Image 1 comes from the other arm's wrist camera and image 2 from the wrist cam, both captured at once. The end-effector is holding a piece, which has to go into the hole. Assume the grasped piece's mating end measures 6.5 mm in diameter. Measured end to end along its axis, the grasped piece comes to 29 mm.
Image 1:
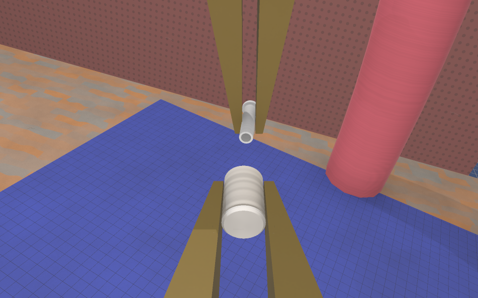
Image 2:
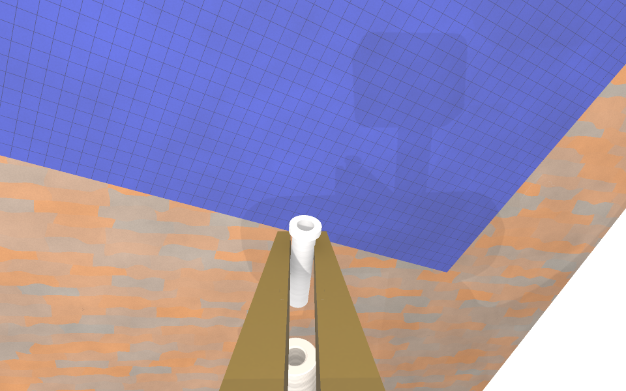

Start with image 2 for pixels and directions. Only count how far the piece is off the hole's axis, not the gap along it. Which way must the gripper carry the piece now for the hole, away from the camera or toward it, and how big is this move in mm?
Away from the camera, 1.2 mm.
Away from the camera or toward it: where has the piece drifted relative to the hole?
Toward it
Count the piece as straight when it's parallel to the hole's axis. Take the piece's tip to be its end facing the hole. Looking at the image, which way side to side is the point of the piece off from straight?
Left
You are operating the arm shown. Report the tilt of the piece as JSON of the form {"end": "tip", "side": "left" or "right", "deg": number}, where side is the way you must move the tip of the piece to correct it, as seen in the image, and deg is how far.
{"end": "tip", "side": "right", "deg": 5}
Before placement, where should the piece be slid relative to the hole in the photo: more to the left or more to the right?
It should be slid more to the left.
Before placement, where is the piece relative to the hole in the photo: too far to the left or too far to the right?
It's too far to the right.
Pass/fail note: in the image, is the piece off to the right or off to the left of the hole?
Off to the right
